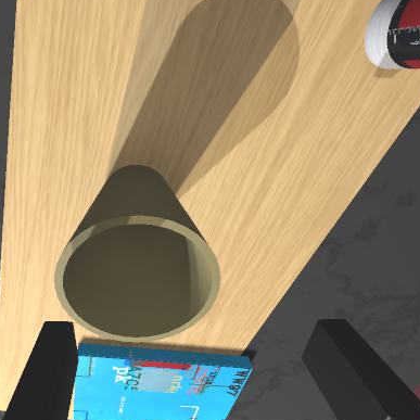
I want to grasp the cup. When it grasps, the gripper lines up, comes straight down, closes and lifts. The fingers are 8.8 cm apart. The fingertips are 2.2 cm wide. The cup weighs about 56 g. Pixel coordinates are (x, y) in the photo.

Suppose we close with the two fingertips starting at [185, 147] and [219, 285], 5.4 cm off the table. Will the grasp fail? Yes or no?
Yes
